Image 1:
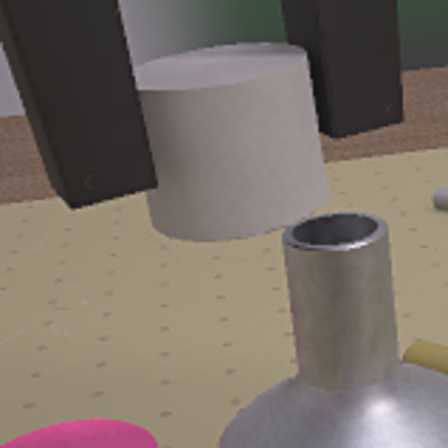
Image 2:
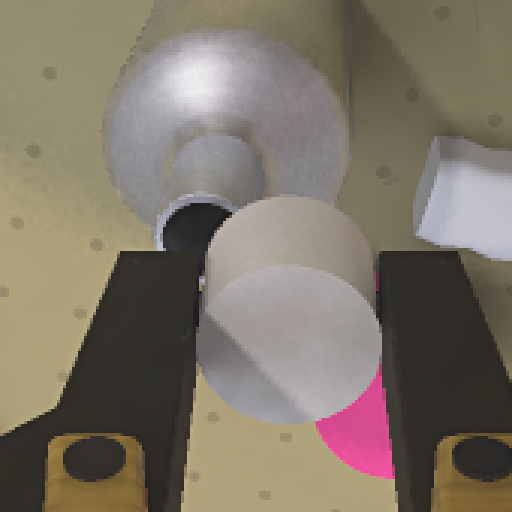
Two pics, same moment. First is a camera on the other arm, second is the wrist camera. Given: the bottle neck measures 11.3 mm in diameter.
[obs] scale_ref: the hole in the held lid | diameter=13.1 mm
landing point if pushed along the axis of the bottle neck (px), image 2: (291, 251)
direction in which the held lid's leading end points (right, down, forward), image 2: [0.00, -0.46, 0.89]

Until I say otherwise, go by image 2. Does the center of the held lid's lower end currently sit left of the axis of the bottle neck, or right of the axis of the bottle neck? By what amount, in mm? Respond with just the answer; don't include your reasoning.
9.6 mm right

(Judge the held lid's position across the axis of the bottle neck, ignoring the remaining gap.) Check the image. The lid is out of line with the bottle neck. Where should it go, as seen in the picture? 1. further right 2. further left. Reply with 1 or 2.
2
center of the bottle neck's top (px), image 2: (203, 240)
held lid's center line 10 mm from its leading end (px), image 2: (289, 320)
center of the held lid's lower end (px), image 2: (289, 270)
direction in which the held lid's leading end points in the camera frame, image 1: [0.10, 0.92, 0.37]
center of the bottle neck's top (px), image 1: (335, 229)
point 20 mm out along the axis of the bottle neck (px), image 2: (180, 339)
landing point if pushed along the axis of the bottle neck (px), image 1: (246, 247)
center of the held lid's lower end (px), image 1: (241, 208)

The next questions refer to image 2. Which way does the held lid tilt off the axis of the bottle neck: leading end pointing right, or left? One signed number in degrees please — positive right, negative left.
-3
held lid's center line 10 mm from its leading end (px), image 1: (223, 113)
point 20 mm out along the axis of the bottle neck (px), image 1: (315, 41)

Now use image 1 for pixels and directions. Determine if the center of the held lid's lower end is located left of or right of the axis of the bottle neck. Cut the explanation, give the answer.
left

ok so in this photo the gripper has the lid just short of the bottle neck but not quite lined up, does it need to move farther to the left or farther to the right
farther to the right
